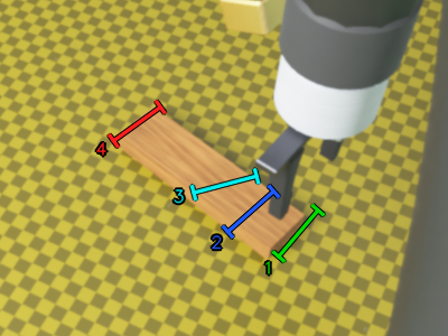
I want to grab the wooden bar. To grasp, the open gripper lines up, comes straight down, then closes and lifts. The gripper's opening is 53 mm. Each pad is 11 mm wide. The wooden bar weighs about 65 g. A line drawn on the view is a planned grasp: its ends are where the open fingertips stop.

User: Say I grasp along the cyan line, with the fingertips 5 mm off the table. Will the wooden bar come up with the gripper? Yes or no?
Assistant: No
